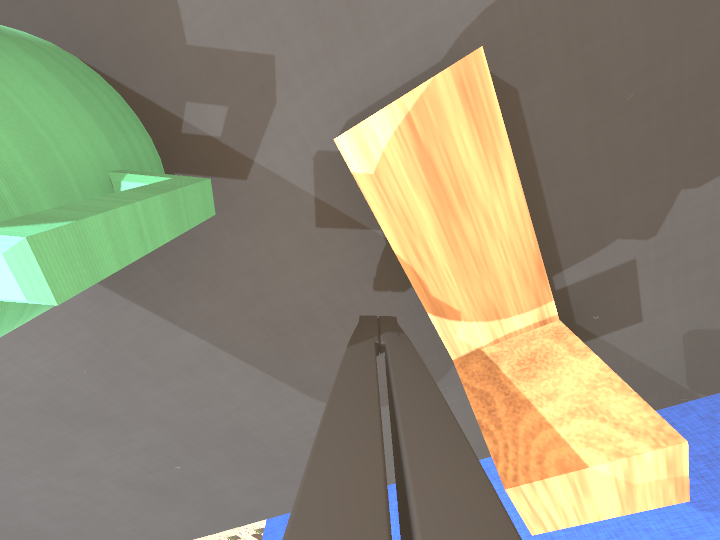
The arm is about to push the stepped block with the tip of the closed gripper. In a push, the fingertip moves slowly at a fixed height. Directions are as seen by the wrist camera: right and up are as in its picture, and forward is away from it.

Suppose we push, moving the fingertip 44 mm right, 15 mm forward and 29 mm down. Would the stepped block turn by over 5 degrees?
Yes

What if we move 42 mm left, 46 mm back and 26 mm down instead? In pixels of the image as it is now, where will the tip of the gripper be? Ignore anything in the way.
(221, 460)

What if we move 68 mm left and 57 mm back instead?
(77, 373)

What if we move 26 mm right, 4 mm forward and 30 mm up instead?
(437, 252)

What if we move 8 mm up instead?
(377, 304)

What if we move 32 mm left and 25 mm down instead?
(302, 383)
